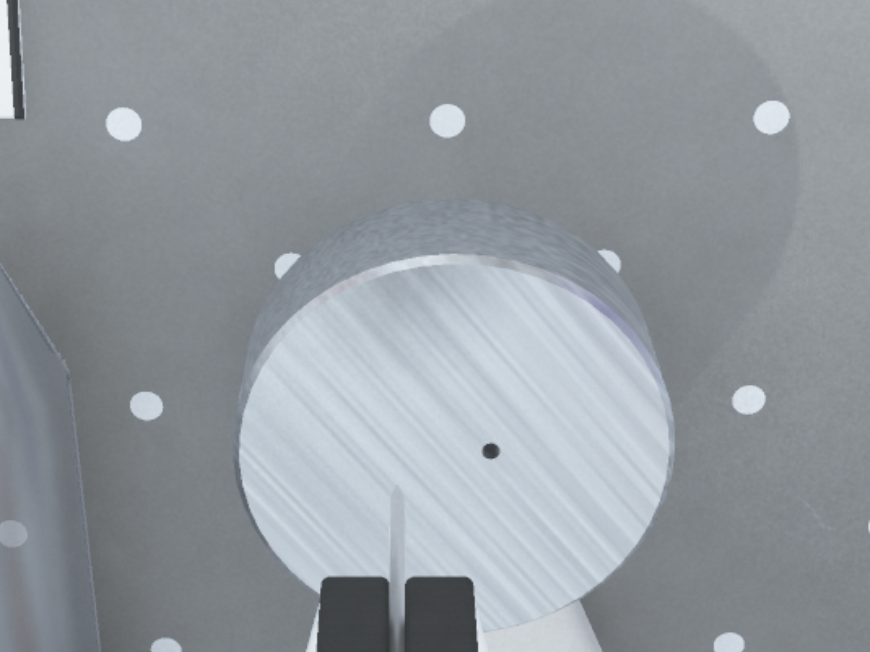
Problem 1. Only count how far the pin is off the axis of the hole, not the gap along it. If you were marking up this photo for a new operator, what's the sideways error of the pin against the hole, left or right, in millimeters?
Left, 12.3 mm
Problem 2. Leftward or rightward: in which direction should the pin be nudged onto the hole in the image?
Rightward
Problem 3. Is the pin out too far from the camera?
No
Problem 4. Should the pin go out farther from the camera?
Yes
